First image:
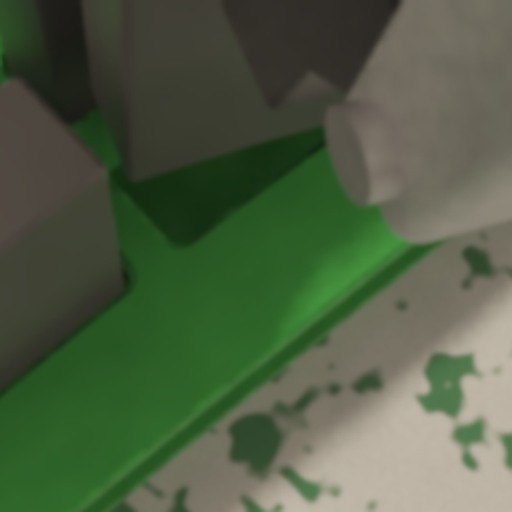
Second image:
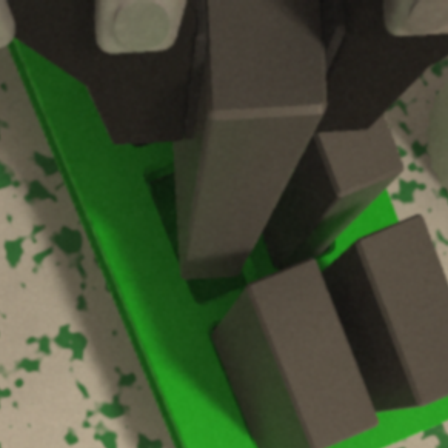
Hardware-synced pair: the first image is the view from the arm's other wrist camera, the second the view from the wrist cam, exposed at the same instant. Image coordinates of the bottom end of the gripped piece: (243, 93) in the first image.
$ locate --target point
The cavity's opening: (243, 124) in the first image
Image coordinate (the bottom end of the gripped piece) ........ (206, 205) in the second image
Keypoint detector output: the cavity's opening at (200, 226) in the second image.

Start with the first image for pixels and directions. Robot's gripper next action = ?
Swing the gripped piece's tail end 2 deg left and 2 deg away from the camera, pivoting on its tip. Turn it 20 deg counterclockwise, as seen from its tail end. Then slide it straight in.
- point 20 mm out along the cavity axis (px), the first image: (258, 28)
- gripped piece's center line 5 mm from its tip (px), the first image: (248, 71)
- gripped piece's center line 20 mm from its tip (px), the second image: (221, 139)
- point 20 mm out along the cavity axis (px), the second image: (218, 170)
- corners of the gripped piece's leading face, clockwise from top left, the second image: (175, 134), (230, 131), (237, 274), (182, 277)
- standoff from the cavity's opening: 0.008 m
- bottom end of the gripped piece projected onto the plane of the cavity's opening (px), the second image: (200, 223)
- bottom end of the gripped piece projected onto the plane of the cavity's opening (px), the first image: (238, 126)
